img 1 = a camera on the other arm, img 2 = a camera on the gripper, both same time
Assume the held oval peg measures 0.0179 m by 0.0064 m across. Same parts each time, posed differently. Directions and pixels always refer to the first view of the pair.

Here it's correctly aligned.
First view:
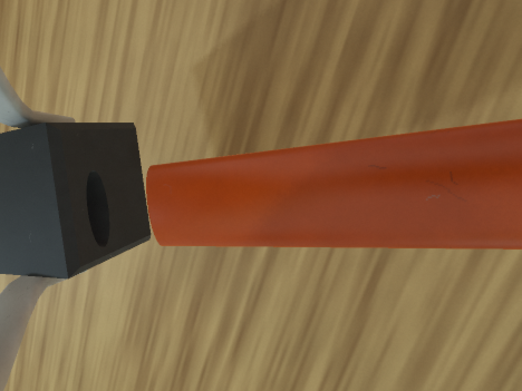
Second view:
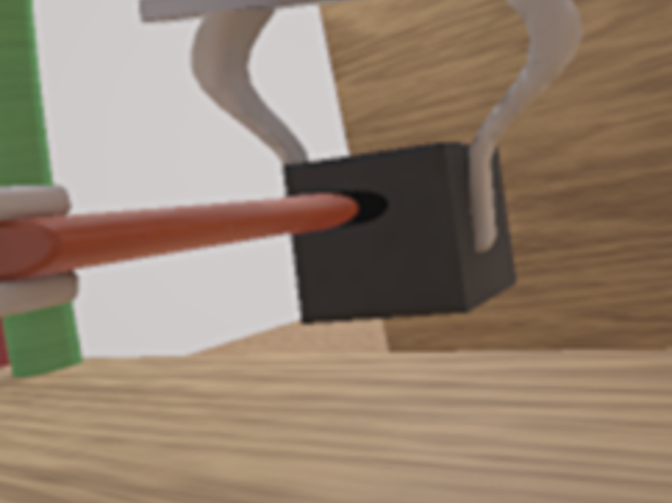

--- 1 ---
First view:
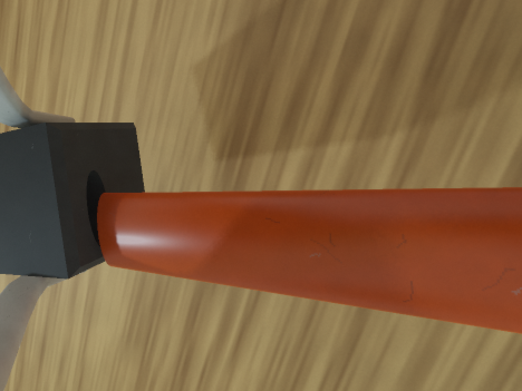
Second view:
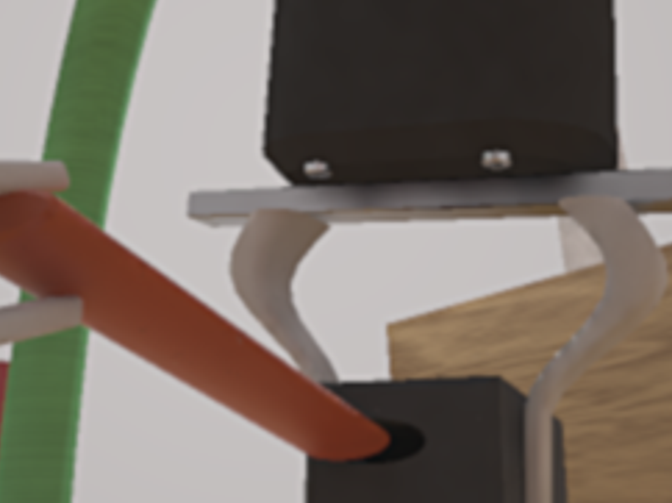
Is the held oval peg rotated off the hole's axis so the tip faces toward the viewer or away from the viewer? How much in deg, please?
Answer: Away, 7.0 degrees
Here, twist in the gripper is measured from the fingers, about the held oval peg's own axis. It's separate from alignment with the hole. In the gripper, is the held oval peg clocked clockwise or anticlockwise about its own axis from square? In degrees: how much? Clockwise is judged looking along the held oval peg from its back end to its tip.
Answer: Anticlockwise, 1.3 degrees
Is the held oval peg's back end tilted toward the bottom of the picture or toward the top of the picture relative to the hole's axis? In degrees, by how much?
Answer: Down, 3.4 degrees
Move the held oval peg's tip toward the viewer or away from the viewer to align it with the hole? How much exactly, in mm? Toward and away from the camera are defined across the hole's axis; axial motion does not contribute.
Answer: Toward, 1.1 mm
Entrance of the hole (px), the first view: (98, 208)
